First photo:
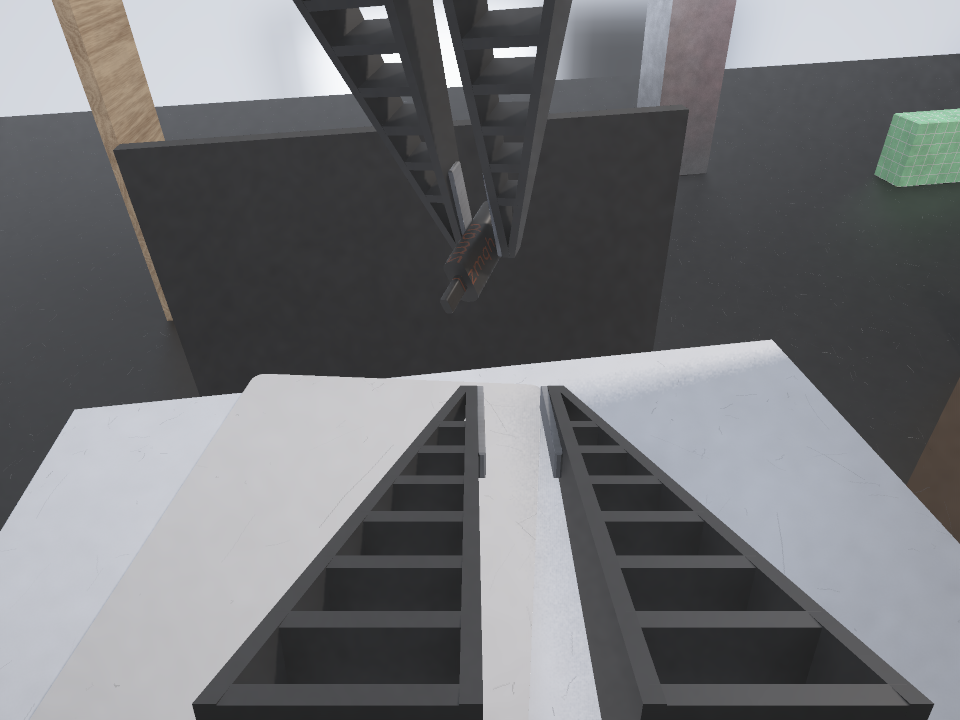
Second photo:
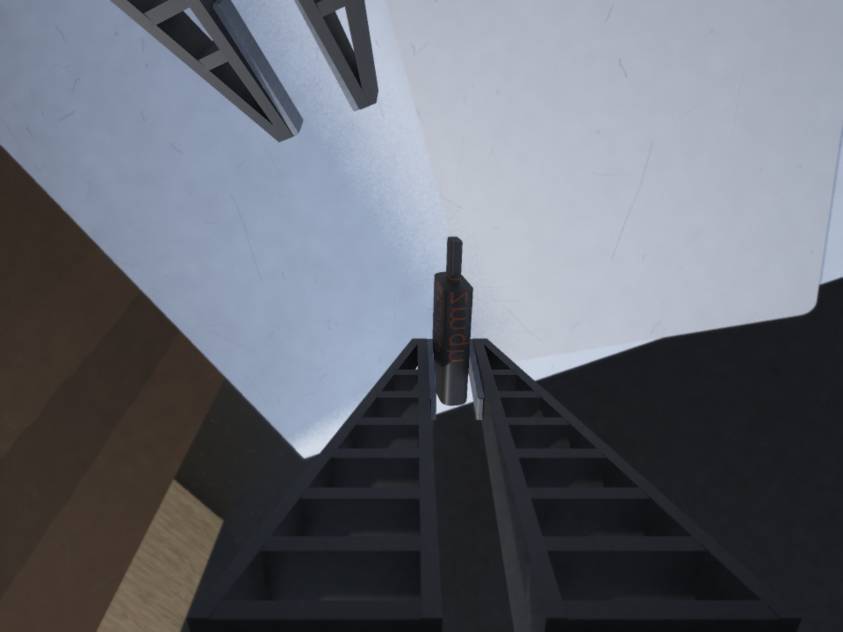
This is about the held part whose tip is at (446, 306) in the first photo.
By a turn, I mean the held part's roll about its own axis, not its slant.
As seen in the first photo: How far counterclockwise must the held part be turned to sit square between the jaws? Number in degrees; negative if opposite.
-13
